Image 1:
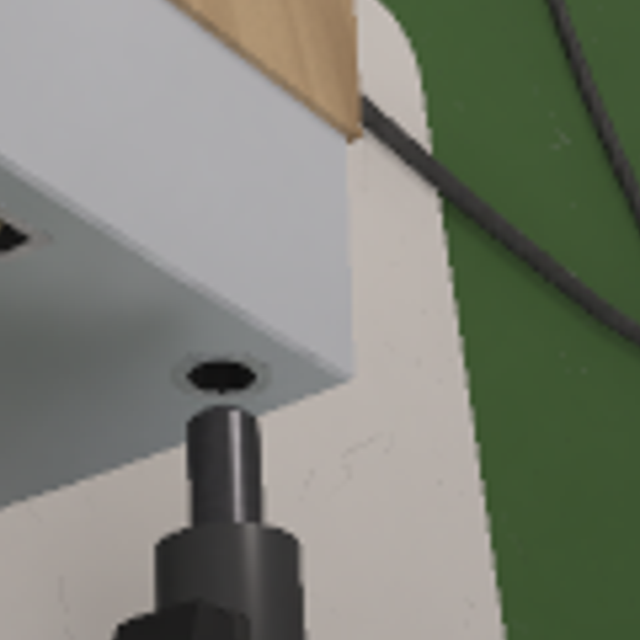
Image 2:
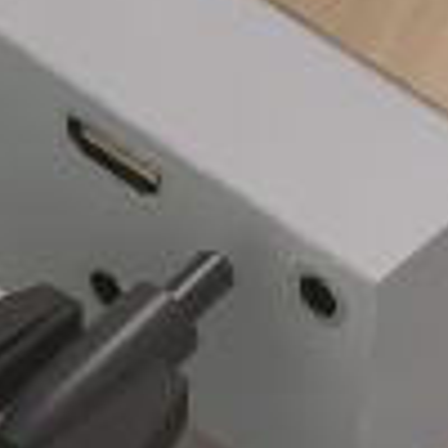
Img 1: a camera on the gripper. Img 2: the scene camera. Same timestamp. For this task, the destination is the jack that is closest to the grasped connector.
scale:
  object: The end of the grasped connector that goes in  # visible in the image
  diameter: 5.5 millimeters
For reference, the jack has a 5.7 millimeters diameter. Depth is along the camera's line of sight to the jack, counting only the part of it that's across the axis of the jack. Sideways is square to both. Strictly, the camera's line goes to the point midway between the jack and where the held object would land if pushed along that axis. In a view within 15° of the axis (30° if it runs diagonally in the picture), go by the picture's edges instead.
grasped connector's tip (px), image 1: (222, 415)
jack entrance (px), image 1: (221, 376)
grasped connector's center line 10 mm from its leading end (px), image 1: (227, 535)
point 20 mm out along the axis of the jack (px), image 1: (217, 594)
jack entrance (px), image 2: (318, 296)
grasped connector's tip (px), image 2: (220, 265)
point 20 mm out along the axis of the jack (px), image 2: (204, 390)
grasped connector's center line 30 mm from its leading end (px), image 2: (58, 417)
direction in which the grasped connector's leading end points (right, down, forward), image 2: [0.62, -0.51, 0.59]
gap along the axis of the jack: 9.1 mm
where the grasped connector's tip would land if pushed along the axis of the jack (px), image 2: (272, 223)
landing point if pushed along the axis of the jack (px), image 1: (224, 314)

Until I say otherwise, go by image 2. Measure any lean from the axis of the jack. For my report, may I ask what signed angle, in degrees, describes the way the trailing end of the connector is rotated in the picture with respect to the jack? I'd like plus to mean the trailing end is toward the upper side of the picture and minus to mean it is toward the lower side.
-3.3°

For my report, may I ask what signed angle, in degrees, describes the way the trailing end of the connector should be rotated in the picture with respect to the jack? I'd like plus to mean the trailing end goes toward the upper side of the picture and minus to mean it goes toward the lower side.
+3.3°

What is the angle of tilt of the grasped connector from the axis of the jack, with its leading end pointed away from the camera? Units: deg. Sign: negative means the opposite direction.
2.0
